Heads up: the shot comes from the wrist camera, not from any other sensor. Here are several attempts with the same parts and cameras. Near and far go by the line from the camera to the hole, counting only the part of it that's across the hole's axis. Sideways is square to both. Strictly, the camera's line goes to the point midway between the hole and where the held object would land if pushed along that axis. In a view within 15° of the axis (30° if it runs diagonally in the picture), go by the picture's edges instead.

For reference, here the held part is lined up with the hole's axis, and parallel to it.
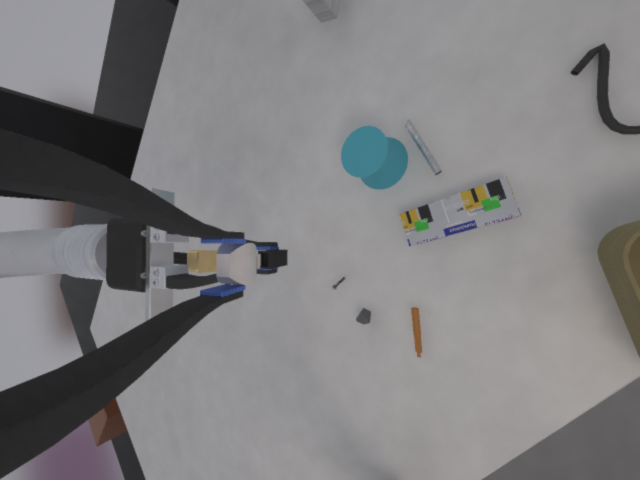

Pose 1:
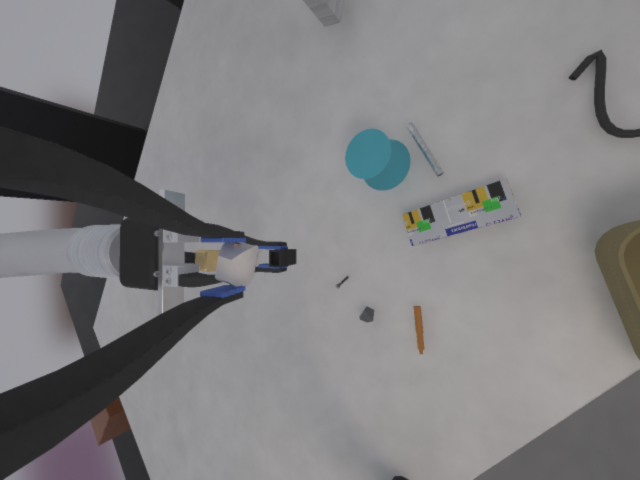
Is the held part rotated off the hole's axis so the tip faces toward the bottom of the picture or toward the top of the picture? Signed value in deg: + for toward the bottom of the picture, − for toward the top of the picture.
-7

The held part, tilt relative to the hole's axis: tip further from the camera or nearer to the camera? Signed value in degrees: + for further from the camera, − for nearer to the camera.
-1

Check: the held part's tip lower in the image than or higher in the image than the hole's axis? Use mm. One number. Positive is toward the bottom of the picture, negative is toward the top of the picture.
-2.6

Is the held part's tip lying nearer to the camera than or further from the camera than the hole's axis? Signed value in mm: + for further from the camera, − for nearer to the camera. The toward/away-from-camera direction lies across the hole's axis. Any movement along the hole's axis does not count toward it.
3.0

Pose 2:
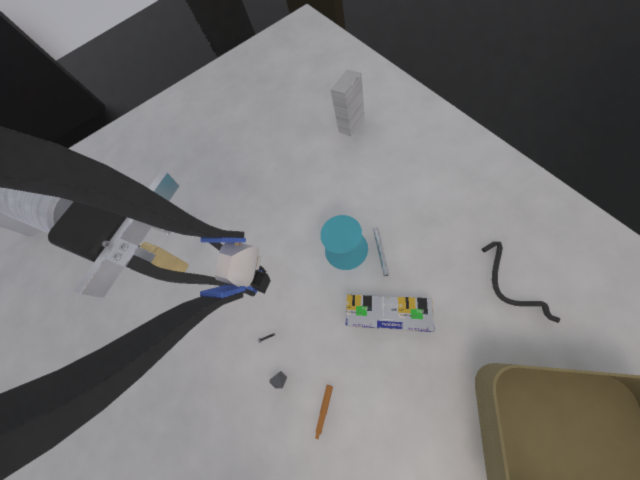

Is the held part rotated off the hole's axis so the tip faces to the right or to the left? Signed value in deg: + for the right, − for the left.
21

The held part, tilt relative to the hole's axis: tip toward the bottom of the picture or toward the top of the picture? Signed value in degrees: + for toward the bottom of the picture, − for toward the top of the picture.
-17

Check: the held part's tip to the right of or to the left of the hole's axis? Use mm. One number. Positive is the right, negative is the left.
1.7

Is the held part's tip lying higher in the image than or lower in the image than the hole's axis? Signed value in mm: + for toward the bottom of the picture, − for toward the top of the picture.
-5.8

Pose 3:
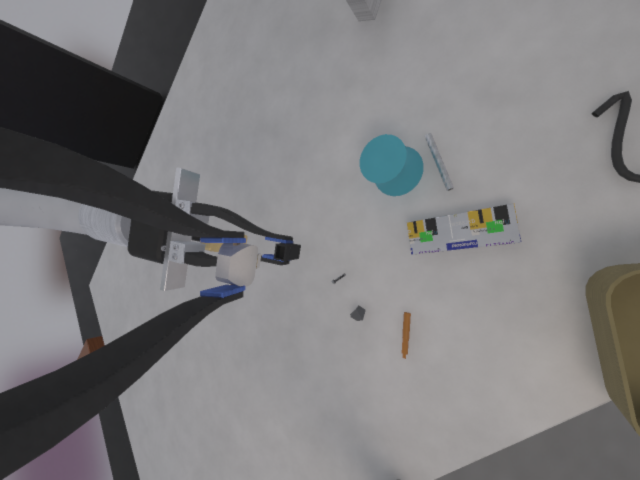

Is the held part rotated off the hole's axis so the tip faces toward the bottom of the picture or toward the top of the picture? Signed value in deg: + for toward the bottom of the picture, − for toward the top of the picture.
-2

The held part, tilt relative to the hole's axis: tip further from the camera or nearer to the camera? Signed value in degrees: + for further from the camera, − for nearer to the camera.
-1

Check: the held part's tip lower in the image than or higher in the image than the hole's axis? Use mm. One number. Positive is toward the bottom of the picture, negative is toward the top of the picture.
3.1

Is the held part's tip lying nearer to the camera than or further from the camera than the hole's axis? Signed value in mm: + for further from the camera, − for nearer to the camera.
3.8

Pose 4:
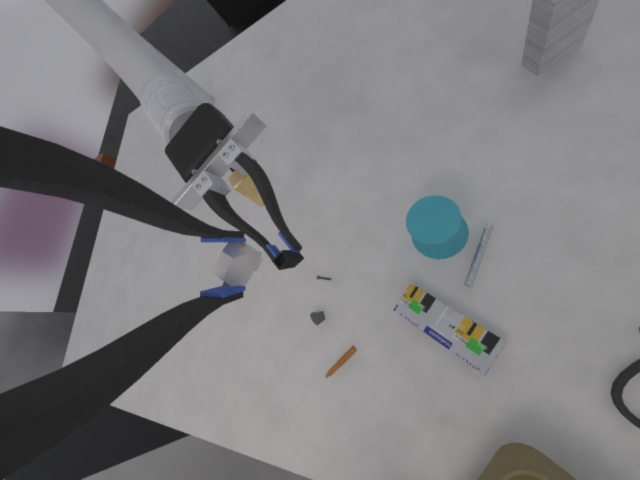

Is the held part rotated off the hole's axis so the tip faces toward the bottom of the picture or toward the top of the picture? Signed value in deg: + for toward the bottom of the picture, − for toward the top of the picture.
0

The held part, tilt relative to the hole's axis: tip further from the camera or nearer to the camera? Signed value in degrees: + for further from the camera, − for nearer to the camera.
0

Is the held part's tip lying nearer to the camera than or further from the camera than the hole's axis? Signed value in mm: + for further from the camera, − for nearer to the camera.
2.1

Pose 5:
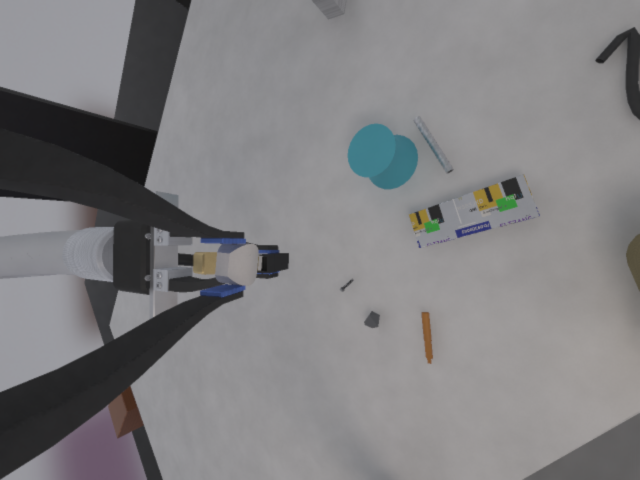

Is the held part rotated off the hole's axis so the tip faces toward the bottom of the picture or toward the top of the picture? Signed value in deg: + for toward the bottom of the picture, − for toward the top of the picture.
3

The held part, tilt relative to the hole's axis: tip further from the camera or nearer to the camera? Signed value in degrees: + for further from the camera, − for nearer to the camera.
1

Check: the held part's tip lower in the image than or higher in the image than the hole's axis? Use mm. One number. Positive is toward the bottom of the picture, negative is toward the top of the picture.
-1.3

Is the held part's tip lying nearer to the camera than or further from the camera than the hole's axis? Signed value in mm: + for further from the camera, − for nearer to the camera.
-0.2

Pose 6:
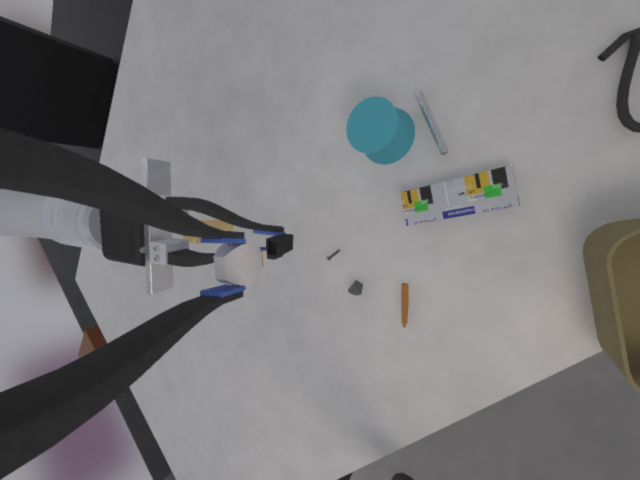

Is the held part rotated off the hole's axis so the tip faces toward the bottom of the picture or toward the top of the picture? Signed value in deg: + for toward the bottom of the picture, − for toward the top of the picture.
8

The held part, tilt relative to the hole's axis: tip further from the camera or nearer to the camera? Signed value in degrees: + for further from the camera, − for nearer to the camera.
-14

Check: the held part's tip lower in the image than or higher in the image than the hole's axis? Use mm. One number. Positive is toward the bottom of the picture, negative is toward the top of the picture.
2.9

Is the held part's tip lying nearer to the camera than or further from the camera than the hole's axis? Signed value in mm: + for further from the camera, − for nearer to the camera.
2.1

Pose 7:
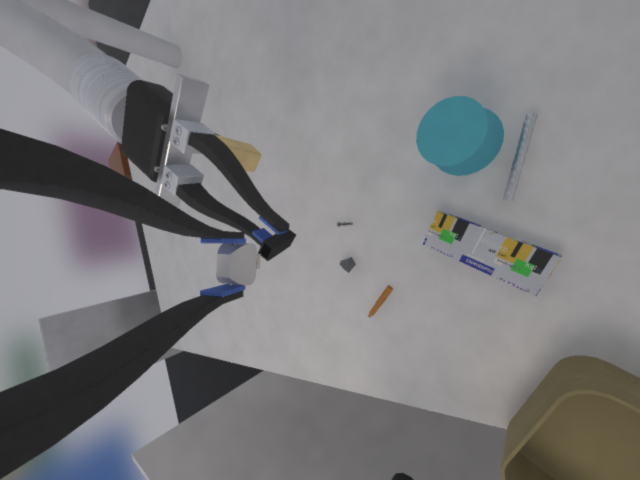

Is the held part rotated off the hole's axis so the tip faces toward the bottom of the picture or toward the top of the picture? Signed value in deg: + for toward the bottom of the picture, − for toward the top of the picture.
12

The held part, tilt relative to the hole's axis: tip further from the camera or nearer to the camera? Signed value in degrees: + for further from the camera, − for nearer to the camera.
17

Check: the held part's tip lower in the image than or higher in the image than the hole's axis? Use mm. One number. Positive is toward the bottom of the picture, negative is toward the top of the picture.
2.1

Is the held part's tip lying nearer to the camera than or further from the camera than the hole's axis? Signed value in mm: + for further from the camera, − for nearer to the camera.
1.5
